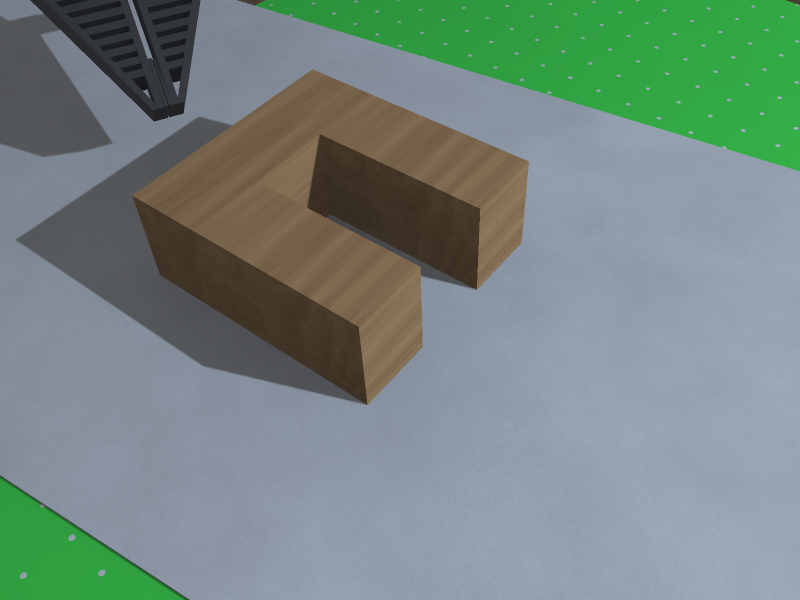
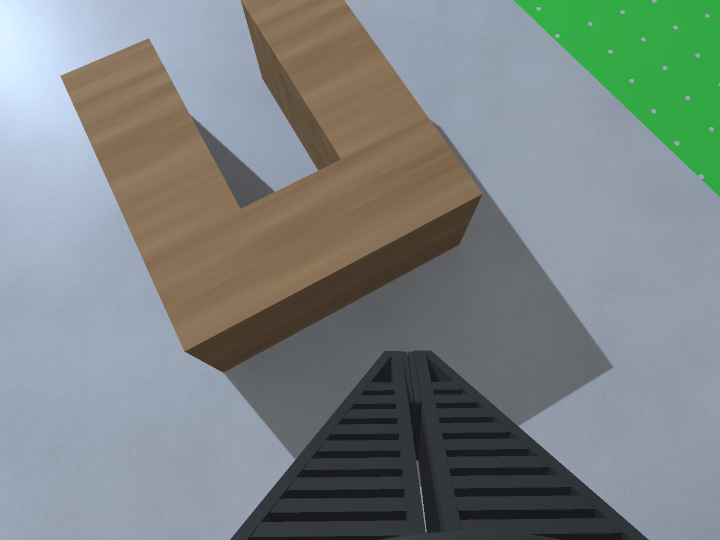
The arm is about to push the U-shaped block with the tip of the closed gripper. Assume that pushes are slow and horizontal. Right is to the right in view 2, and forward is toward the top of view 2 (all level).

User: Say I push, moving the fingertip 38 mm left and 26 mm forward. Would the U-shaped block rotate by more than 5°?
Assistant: Yes
